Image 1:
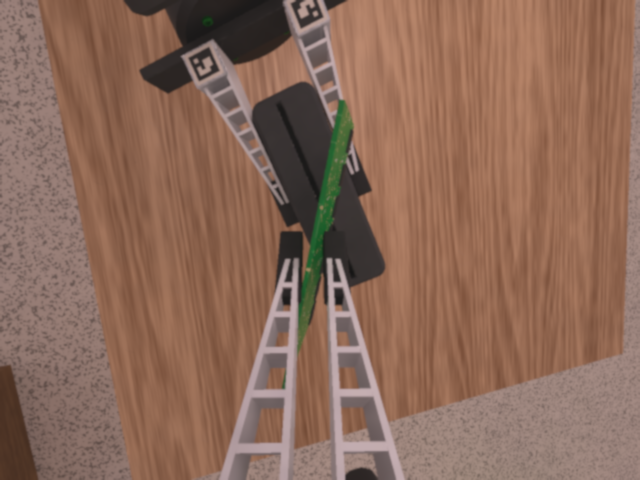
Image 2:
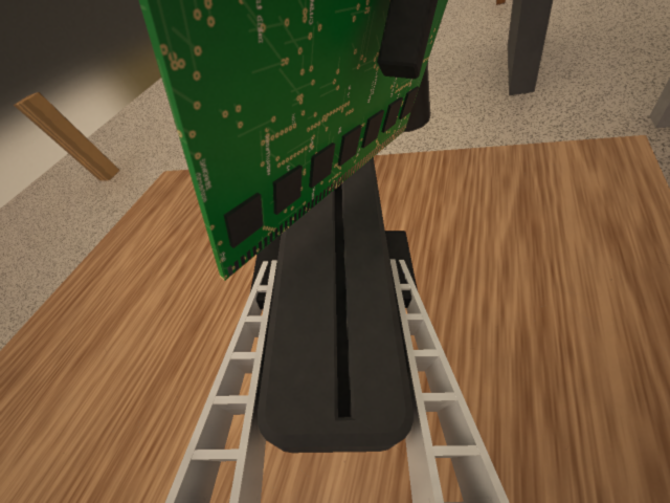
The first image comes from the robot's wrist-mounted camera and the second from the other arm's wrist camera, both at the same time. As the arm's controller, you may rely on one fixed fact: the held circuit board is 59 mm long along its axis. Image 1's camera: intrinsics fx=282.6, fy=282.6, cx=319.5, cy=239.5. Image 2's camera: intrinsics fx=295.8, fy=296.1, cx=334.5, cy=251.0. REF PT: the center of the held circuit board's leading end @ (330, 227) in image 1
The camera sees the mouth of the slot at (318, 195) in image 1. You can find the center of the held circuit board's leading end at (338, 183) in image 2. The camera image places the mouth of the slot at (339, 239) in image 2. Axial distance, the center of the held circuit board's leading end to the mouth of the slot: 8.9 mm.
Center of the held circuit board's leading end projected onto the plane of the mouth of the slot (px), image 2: (338, 203)
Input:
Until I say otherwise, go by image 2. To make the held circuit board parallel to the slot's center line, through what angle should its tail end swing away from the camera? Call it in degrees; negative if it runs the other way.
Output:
-1
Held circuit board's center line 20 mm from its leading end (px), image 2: (348, 127)
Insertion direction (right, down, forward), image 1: [0.04, -0.20, 0.98]
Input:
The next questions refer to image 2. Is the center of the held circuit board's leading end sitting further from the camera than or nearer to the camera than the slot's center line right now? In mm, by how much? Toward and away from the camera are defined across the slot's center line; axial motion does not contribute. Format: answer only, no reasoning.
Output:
17 mm further
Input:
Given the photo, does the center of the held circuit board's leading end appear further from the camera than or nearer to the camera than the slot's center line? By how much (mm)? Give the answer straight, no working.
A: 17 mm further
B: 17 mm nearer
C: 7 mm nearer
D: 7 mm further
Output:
A
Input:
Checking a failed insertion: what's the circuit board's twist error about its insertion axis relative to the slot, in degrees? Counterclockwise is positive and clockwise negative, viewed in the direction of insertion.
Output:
-35°
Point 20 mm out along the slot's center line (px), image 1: (316, 197)
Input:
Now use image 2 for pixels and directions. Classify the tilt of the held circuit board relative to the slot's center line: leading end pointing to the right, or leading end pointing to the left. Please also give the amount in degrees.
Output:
8 degrees left
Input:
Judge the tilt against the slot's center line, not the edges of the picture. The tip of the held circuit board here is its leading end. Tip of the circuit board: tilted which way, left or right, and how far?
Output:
8° to the left
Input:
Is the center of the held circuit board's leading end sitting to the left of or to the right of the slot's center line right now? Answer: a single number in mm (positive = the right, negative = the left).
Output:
0
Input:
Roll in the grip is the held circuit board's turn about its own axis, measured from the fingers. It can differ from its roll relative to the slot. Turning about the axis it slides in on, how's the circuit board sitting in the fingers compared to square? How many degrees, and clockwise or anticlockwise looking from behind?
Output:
11 degrees clockwise
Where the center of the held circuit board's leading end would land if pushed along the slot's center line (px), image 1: (330, 224)
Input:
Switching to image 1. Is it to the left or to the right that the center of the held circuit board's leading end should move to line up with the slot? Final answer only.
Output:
Left
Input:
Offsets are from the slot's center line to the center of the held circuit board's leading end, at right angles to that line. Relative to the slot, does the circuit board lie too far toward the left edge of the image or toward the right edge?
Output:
It lies too far toward the right edge.
